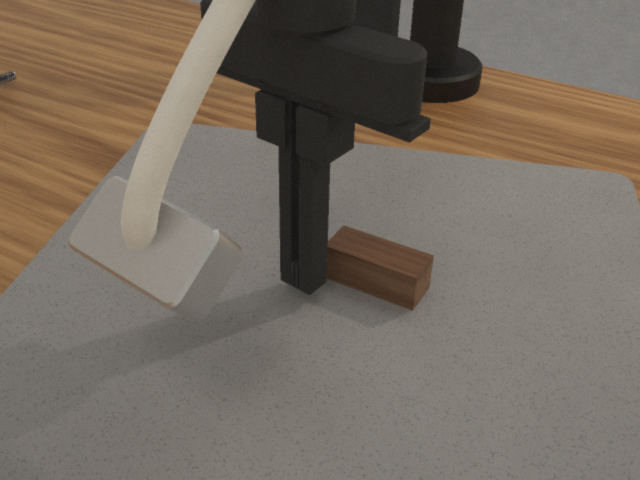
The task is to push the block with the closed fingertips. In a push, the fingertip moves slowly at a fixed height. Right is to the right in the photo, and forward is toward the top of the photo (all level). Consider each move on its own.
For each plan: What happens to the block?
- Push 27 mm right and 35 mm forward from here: It slides, and turns clockwise by about 50° (seen from above).
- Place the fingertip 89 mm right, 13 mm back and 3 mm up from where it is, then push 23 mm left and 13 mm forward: It slides along with almost no turn.
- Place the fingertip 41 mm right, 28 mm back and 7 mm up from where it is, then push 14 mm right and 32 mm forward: It slides, and turns counterclockwise by about 30° (seen from above).
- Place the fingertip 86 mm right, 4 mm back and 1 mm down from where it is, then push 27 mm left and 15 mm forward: It slides, and turns counterclockwise by about 5° (seen from above).
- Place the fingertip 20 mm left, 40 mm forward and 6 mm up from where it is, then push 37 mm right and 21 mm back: It slides along with almost no turn.
